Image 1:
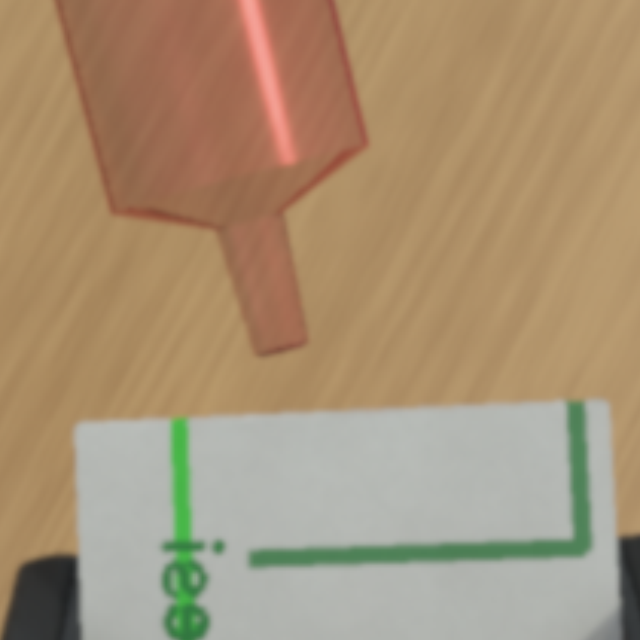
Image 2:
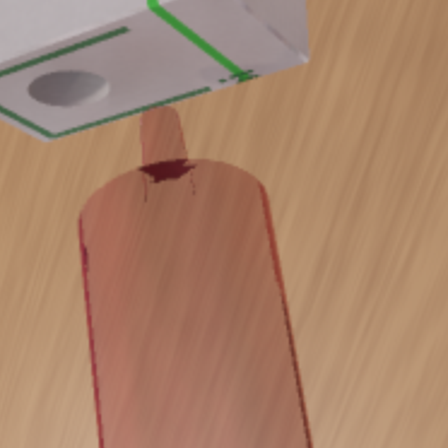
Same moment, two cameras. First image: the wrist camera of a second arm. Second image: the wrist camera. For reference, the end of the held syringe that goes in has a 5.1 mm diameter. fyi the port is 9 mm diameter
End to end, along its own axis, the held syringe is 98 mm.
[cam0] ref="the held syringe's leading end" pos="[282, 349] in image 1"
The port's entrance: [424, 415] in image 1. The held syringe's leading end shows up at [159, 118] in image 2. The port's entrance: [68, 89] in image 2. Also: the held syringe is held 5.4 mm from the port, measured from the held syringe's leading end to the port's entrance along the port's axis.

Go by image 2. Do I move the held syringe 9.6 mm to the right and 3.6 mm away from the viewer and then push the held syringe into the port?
Not yet. That move goes the wrong way. Swing the held syringe's back end 3.8° to the left and 15.4° away from the viewer, pivoting on its tip. Shift the held syringe 9.6 mm to the left and 3.6 mm away from the viewer. Then guide it straight in.
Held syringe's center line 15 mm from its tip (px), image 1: [231, 150]
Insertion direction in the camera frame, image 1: [0.04, 1.00, -0.05]
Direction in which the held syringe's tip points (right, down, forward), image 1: [0.25, 0.96, 0.12]
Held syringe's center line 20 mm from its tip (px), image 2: [181, 280]
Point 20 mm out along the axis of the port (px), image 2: [73, 265]
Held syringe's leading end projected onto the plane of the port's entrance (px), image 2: [157, 70]
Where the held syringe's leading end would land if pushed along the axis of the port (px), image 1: [285, 422]
